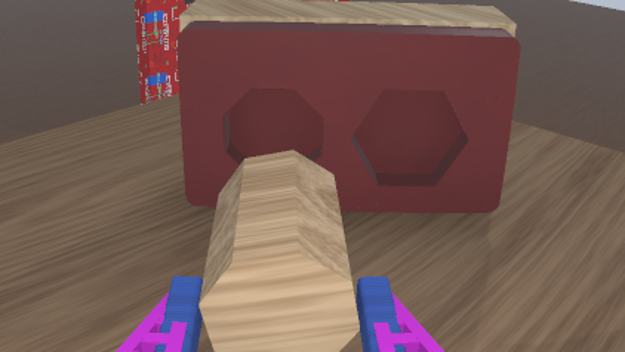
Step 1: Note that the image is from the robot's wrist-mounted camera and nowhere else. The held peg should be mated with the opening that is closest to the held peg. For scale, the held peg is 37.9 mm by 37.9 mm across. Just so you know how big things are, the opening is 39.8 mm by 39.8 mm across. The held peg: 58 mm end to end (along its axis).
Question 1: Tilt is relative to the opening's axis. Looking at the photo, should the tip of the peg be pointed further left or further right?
It should be pointed further right.

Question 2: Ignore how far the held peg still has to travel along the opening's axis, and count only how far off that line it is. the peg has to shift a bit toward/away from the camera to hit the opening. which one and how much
away, 1 mm

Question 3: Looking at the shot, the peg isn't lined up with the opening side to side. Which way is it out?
Right
